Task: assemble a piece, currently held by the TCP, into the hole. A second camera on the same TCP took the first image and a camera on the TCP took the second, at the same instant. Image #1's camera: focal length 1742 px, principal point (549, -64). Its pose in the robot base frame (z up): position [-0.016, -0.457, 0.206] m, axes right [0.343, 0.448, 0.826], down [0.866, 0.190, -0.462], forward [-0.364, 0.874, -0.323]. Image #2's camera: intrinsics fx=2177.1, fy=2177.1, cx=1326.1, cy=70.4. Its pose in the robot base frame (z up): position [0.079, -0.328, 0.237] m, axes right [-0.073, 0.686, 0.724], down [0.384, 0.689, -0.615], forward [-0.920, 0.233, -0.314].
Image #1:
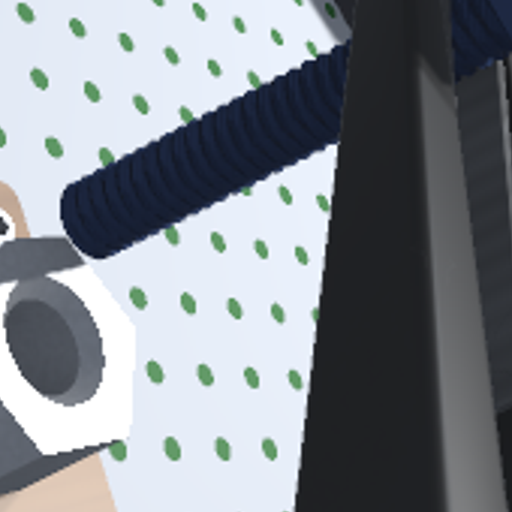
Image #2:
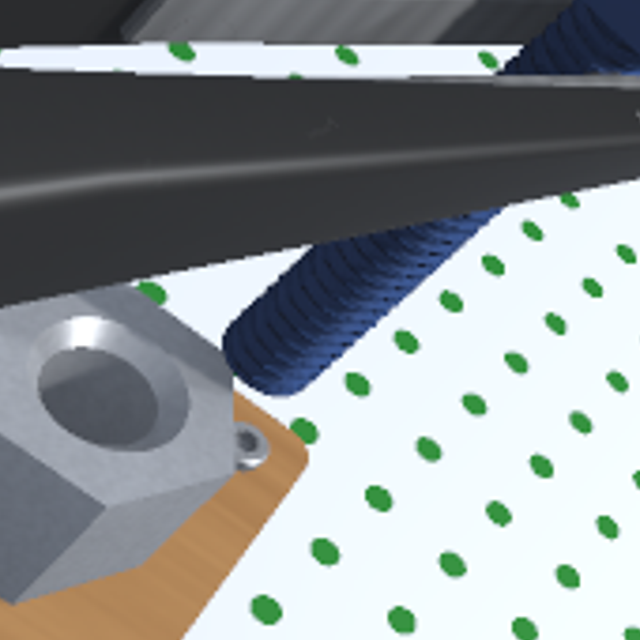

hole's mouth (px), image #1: (55, 339)
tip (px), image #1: (86, 222)
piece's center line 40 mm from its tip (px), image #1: (440, 41)
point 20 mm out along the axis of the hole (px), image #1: (229, 248)
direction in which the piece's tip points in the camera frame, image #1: [-0.85, 0.44, 0.30]
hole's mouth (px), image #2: (110, 384)
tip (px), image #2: (265, 358)
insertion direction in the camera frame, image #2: [-0.72, 0.61, 0.31]
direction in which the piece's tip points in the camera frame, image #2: [-0.74, 0.59, 0.32]
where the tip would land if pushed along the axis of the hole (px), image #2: (256, 367)
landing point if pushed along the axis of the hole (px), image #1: (76, 228)

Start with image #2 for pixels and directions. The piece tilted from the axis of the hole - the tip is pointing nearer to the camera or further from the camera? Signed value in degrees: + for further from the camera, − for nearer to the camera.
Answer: +1

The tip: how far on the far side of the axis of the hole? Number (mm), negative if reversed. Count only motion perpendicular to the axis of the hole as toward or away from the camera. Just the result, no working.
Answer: +11

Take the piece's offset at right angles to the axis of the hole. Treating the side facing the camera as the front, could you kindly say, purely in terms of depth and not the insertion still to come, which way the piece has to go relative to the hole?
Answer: Toward the front
